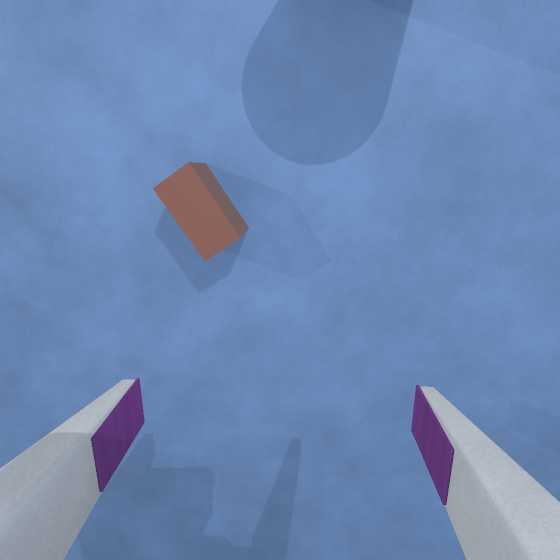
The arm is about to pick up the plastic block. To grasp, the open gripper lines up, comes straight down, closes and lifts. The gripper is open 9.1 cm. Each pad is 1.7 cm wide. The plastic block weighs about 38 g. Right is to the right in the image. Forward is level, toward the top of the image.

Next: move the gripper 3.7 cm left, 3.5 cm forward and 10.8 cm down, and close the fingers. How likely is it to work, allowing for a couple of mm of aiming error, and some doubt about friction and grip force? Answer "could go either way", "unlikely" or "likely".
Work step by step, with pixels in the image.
Open fingertips: (145, 241) and (300, 242)
Their height above the table: 2.2 cm
Way in: clear.
The fingers overlap it by 1.5 cm from their tips.
Width at the pads: 3.0 cm
Once gripped, the pads press on it about 15° from head-on.
Weight: about 38 g
Center of mass: (205, 209), 1.9 cm horizontally from the middle of where it's gripped
The pads can hold that.
Answer: likely

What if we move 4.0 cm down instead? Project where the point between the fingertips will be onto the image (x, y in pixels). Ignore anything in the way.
(281, 350)

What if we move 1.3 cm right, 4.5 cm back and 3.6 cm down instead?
(308, 444)

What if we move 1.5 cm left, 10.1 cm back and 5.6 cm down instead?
(254, 504)

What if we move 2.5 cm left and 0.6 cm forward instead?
(200, 385)

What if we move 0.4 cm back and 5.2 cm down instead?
(282, 346)

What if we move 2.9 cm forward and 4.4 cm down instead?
(281, 283)

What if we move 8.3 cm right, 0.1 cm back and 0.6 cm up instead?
(540, 424)

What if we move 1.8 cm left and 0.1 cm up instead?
(221, 404)
